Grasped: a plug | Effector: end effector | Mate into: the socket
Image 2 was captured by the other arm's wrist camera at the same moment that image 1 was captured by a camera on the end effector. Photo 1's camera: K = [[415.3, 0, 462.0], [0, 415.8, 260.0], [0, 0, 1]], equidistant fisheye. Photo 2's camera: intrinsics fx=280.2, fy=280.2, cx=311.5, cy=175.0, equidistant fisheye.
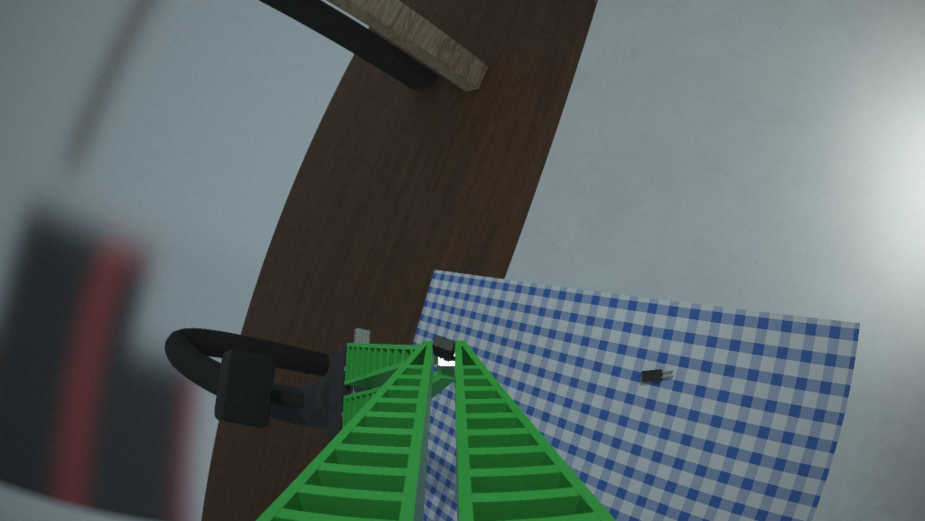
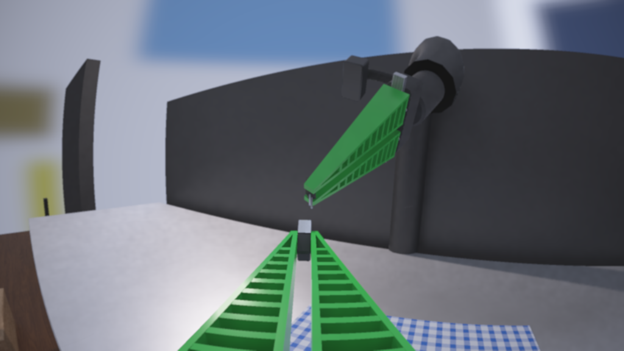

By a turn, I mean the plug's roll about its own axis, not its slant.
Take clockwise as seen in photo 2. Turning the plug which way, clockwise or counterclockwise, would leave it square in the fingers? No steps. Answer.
clockwise
